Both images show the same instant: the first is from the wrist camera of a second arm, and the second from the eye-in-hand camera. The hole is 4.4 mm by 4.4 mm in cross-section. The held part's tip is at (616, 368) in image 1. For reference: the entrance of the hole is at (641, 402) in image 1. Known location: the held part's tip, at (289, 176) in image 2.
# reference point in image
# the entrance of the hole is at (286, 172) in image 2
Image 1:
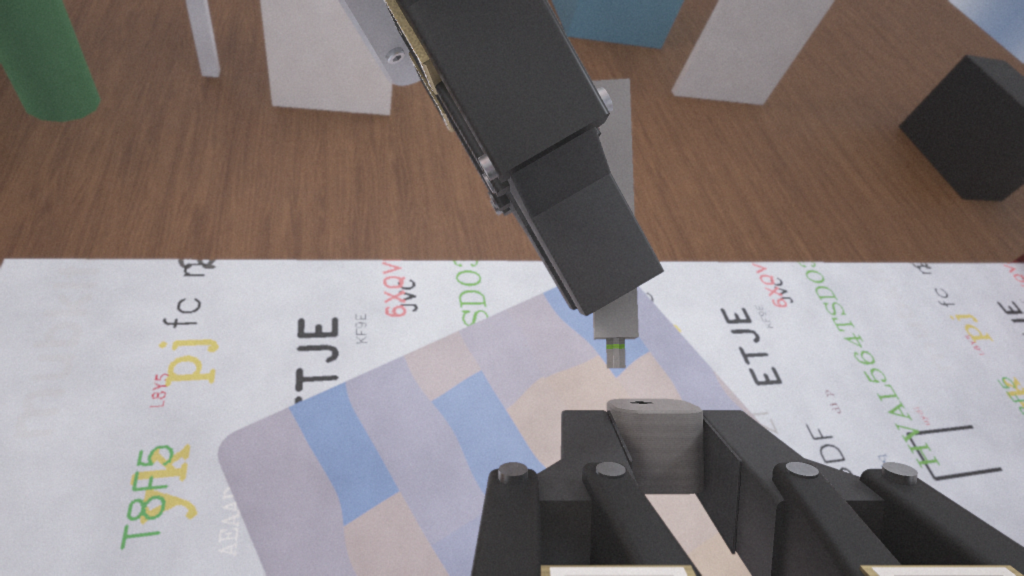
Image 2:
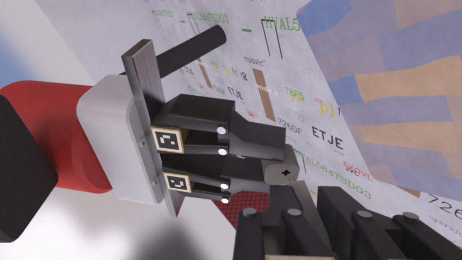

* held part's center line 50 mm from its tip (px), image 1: (609, 148)
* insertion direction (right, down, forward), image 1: [0.00, 1.00, -0.07]
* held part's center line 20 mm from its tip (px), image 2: (302, 210)
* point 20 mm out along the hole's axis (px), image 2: (294, 203)
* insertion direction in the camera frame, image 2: [-0.04, -0.64, 0.77]
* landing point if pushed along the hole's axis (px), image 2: (286, 166)
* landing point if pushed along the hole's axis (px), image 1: (616, 402)

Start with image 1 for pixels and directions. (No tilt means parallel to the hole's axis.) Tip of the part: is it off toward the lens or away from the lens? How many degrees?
Toward the lens, 5°

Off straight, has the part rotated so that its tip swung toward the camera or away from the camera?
Toward the camera

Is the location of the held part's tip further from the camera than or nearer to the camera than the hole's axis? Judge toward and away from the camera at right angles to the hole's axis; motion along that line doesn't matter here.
nearer

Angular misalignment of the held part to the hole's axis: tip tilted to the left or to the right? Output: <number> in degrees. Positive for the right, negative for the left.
+1

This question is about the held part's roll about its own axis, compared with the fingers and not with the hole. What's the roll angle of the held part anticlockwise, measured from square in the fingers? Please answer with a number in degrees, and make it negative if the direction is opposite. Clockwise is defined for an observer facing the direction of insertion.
-6
